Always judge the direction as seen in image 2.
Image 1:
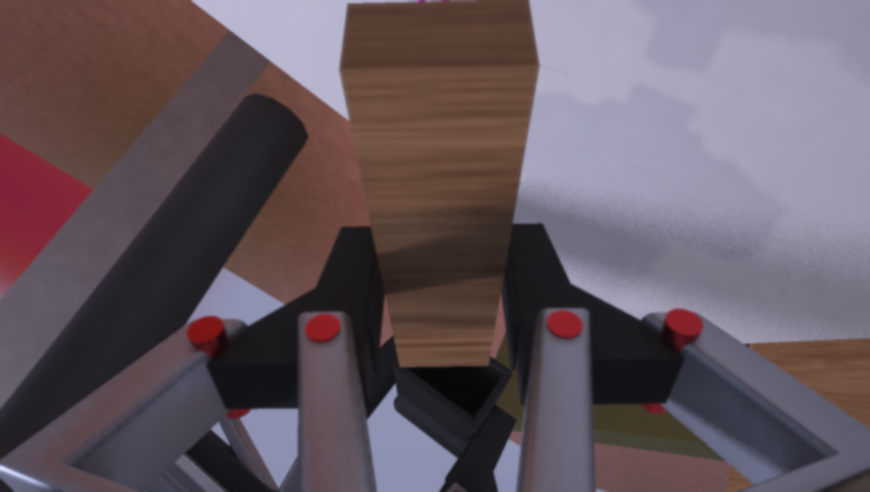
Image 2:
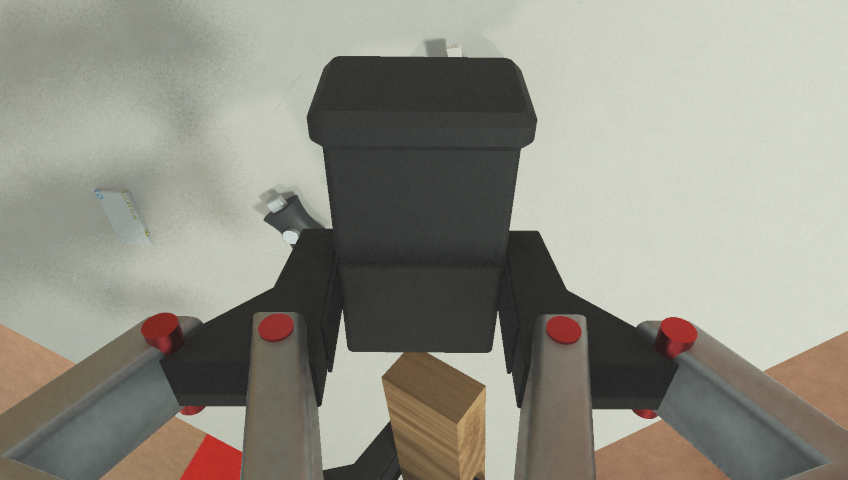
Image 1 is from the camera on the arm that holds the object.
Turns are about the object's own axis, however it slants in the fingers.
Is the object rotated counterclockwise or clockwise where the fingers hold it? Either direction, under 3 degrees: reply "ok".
ok
